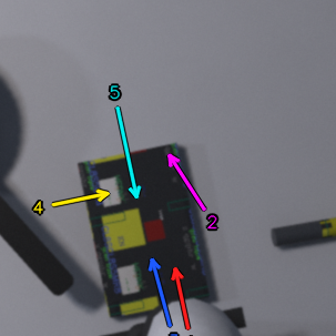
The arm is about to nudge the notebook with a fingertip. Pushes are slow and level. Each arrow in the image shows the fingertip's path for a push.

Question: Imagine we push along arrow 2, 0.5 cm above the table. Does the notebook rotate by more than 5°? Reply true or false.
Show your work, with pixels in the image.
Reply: The push goes from (204, 209) to (169, 155).
In the image, it goes mostly up.
The center of mass is at (142, 230).
The push's line passes right of the center of mass.
Pushing up, right of the center of mass, turns it counterclockwise.
Answer: true
